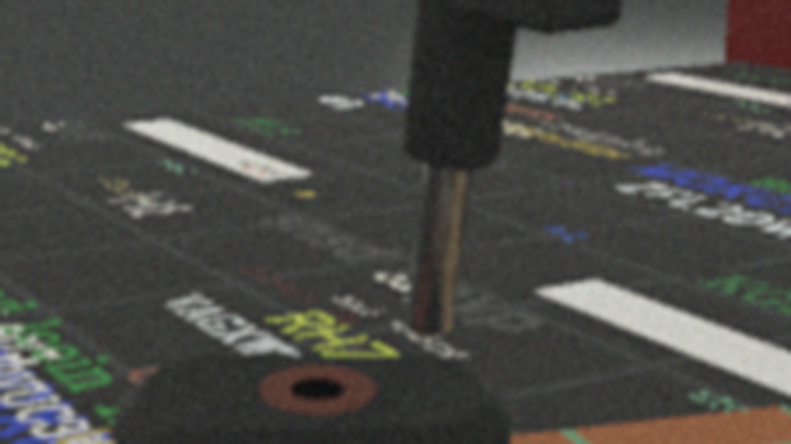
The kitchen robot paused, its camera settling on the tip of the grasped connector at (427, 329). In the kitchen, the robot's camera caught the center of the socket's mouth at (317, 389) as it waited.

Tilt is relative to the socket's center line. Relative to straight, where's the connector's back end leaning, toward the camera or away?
It's leaning toward the camera.
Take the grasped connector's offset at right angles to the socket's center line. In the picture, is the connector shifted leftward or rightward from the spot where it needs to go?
It's shifted rightward.
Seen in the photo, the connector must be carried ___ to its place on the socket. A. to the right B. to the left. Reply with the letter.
B
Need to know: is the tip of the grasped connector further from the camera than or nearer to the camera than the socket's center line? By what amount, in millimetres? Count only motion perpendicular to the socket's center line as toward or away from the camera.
7 mm further
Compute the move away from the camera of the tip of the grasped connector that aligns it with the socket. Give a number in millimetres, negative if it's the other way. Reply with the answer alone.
-7
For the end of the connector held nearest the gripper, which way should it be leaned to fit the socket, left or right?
left
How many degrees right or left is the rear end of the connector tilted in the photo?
4° right.
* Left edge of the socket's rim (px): (289, 388)
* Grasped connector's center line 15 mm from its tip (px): (446, 179)
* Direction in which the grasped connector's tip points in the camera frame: [-0.07, 0.87, 0.49]
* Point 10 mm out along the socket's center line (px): (318, 277)
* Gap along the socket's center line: 3 mm
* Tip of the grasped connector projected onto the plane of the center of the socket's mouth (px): (427, 357)
